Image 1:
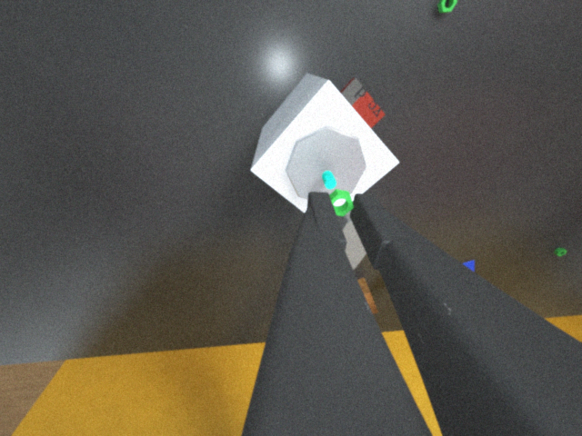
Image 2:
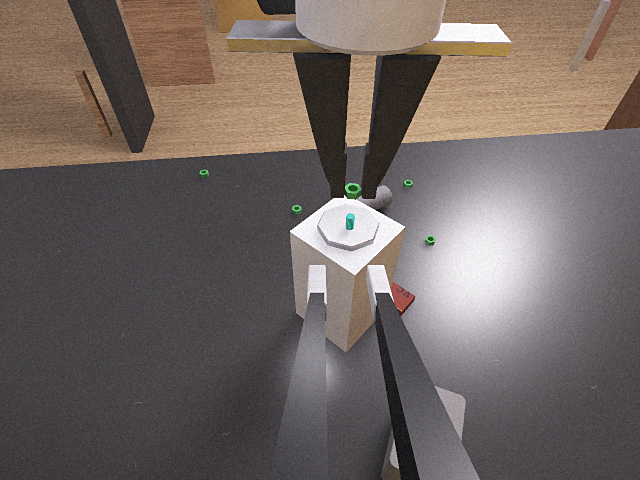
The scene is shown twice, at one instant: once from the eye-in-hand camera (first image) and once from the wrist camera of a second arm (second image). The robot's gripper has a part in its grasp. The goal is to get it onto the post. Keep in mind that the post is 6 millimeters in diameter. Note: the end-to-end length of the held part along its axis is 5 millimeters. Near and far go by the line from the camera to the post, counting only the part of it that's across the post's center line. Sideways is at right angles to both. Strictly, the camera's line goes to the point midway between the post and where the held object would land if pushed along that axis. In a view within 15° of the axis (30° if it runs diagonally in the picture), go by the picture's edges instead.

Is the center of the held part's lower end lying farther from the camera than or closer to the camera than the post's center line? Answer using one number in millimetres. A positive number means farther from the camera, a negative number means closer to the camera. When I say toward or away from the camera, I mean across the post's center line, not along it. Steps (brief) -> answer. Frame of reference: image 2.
Image 2: leading end at (352, 194), post at (350, 215)
Image 1: leading end at (338, 199), post at (330, 184)
Let g be the gap along the axis, d the offset away from image 2's camera, and s the offset to the right in image 2
s ≈ 0.0 mm
In image 2 it looks 13.3 mm out along the axis: 0.73 g + 0.68 d = 13.3
In image 1 it looks 7.4 mm out along the axis: 0.46 g - 0.74 d + 0.49 s = 7.4
Solving: g = 17.4 mm, d = 0.8 mm
Answer: +0.8
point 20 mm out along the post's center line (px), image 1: (339, 204)
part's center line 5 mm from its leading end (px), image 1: (340, 205)
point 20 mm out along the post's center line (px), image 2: (352, 192)
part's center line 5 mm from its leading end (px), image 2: (352, 188)
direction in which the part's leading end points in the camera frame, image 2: [0.00, 0.68, 0.73]
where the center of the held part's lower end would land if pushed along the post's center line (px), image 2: (350, 215)
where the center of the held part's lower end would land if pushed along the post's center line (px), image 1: (331, 182)
